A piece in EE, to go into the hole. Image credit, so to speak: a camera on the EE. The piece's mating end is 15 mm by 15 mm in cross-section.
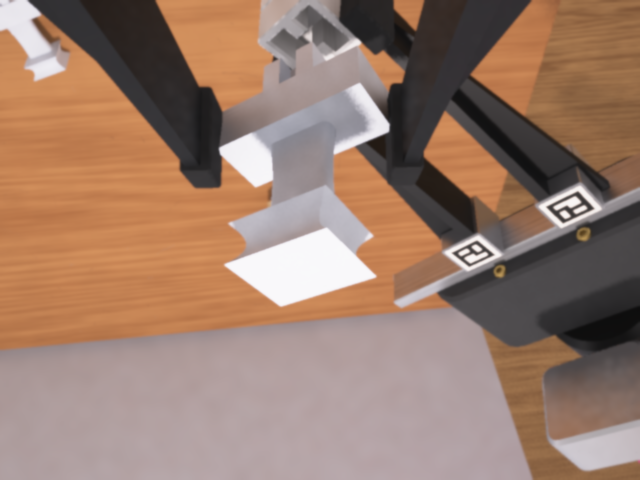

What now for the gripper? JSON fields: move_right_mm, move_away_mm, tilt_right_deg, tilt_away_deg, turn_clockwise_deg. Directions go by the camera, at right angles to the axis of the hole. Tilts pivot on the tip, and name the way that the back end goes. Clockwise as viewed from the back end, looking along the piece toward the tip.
{"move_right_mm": 1.7, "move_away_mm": -2.0, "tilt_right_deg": 0, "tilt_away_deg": 0, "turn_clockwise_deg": -15}
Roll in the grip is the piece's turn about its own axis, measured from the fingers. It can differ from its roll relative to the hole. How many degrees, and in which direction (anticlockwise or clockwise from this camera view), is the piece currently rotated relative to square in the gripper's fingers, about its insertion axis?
30°, anticlockwise
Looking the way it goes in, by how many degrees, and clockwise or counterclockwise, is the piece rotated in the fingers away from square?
It's rotated 30° counterclockwise away from square.
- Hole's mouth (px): [310, 42]
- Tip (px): [303, 72]
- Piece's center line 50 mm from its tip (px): [302, 223]
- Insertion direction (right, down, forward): [0.00, -0.82, 0.57]
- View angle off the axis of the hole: 37°
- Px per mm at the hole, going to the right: 3.6
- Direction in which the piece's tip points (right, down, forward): [-0.01, -0.82, 0.57]
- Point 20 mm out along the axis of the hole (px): [309, 91]
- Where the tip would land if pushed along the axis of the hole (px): [303, 48]
